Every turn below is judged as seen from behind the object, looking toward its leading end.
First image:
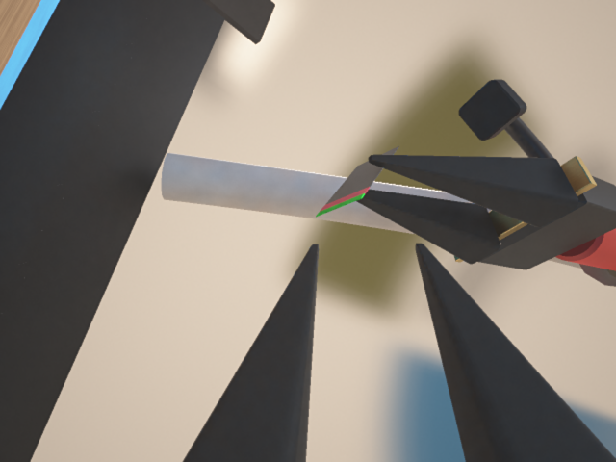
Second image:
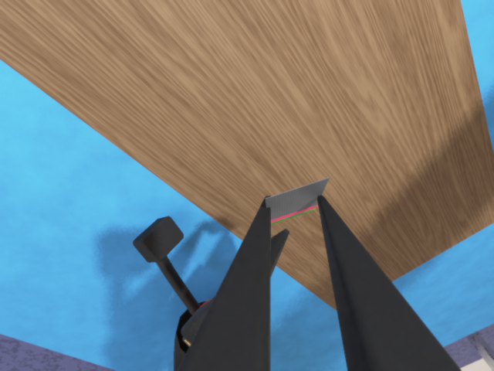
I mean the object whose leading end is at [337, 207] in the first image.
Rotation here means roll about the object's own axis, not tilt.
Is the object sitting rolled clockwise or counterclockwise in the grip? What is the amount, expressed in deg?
counterclockwise, 18.4 degrees
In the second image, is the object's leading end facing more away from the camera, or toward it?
away
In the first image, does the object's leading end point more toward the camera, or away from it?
toward
